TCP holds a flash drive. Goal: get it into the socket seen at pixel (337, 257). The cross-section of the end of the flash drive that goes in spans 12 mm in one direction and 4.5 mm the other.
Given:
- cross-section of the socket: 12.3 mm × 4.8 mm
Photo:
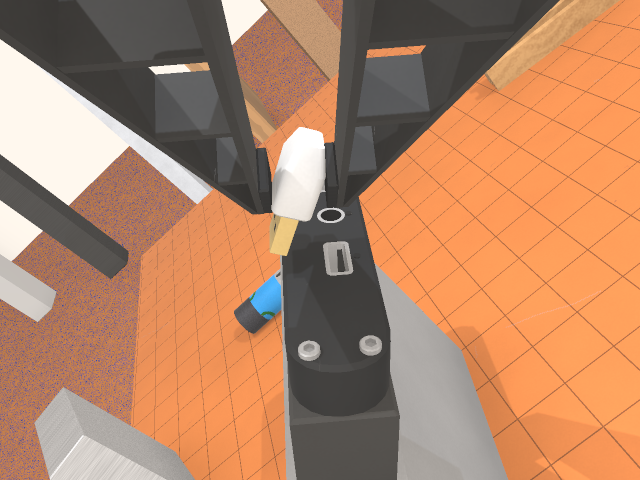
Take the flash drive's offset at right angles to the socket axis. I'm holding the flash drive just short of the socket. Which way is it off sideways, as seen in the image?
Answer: Left.
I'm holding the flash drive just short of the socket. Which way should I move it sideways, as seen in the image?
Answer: Right.
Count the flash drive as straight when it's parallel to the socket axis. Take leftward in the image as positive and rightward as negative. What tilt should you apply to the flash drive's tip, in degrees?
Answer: -20°
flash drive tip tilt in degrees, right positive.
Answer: -20
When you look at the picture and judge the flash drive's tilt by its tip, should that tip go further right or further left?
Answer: The tip should go further right.
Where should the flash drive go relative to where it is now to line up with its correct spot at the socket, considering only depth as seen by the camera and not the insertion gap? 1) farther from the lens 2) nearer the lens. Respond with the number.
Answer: 1
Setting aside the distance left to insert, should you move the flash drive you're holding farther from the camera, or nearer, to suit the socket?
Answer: Farther
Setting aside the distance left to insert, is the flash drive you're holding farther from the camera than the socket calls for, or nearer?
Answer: Nearer
